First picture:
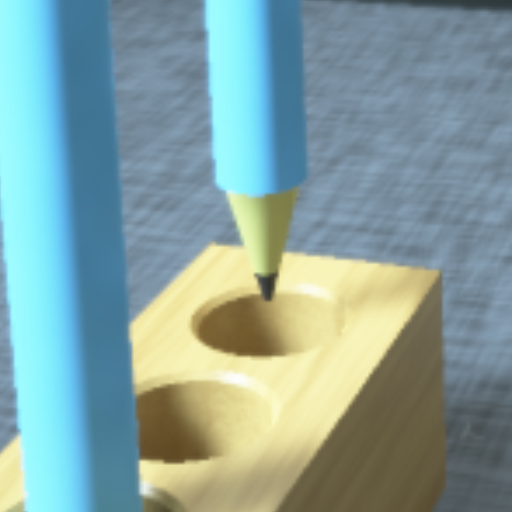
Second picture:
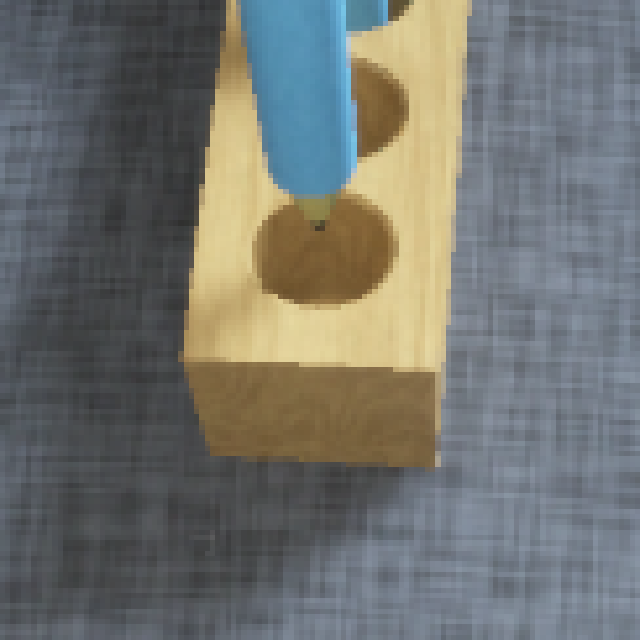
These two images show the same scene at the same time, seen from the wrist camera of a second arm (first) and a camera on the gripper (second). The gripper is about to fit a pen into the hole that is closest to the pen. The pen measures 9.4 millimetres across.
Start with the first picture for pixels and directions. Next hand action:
It's lined up and straight, so guide it straight in.
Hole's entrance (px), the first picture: [271, 318]
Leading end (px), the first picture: [268, 298]
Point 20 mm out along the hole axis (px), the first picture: [263, 140]
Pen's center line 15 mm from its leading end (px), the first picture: [261, 164]
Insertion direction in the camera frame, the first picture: [0.02, 0.97, 0.24]
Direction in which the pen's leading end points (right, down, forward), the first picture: [0.02, 0.97, 0.23]
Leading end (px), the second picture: [319, 227]
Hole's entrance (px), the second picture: [321, 247]
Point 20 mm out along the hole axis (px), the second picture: [309, 151]
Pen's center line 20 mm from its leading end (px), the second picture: [307, 128]
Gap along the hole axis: 2.8 mm
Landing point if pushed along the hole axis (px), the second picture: [320, 240]
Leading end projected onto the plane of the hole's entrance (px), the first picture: [269, 322]
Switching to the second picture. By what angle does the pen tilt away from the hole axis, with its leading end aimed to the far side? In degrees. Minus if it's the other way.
0
